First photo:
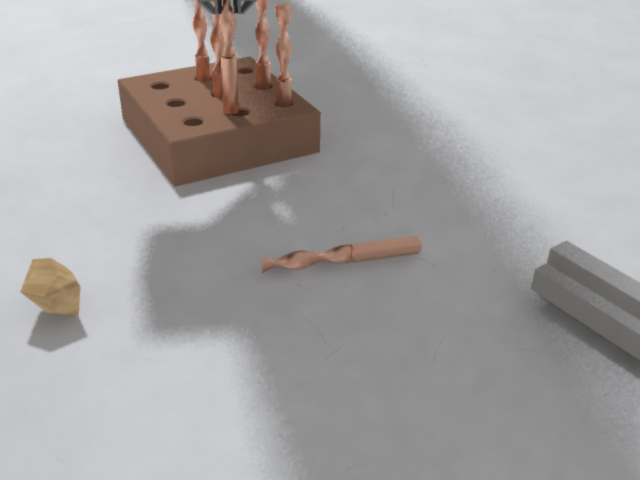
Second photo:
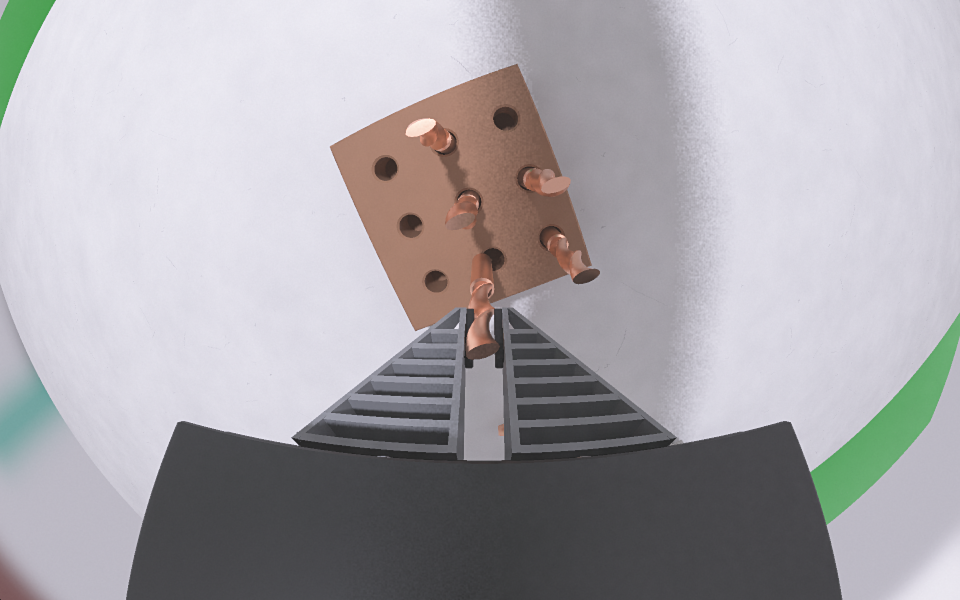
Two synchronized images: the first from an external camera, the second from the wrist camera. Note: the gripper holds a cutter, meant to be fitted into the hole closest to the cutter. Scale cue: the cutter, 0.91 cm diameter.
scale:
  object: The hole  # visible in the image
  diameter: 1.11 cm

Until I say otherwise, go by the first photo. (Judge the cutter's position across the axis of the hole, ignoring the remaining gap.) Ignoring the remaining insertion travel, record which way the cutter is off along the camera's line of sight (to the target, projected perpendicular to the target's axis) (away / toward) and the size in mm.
Toward, 0.9 mm

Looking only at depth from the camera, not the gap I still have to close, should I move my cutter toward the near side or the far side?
Toward the far side.

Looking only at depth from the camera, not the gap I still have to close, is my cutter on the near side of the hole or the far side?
It's on the near side.

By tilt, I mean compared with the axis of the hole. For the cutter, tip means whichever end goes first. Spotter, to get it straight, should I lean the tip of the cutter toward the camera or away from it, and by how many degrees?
Toward the camera, 1.7°

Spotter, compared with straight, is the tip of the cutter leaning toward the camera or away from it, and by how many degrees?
Away from the camera, 1.7°

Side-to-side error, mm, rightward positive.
-5.1 mm

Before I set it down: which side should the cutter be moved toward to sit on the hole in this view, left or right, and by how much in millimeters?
Right, 5.1 millimeters

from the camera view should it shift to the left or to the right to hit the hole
to the right
